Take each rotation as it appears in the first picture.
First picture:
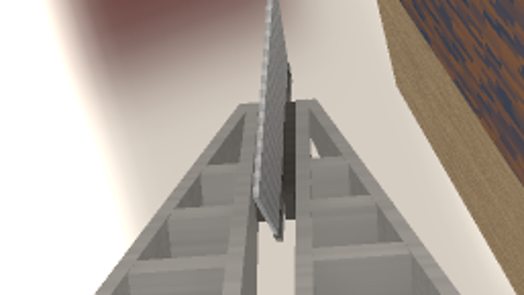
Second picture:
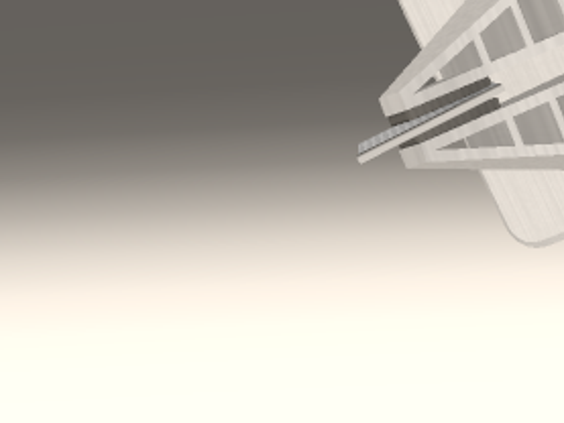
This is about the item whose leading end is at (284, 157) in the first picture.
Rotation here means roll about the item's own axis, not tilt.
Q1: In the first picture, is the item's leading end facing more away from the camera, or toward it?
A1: Away

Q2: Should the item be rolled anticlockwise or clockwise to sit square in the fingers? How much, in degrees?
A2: Anticlockwise, 6 degrees
